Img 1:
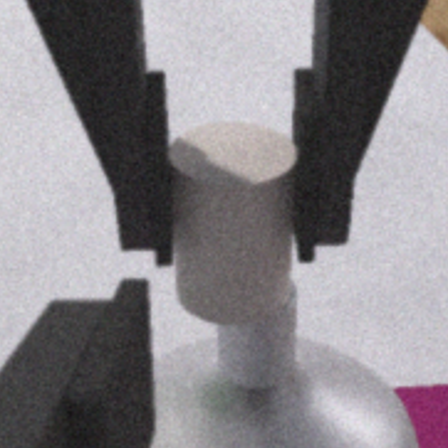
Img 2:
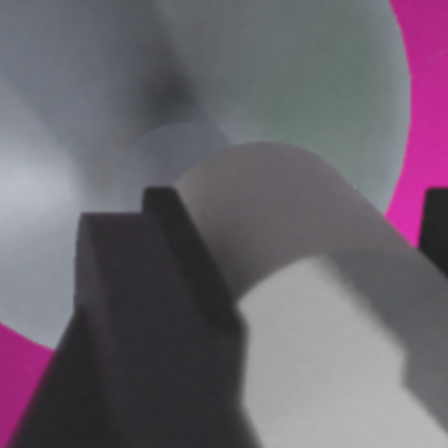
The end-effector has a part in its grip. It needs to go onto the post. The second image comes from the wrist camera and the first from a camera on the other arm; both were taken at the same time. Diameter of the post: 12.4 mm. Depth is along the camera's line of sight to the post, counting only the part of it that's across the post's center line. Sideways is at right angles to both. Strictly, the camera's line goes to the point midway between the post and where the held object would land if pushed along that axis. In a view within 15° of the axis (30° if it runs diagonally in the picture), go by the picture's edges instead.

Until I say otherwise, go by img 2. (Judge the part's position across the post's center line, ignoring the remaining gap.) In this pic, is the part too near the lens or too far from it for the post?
Too far
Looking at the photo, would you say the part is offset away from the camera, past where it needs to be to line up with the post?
Yes
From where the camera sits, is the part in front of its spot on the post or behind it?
behind
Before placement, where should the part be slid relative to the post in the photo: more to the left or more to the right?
It should be slid more to the left.
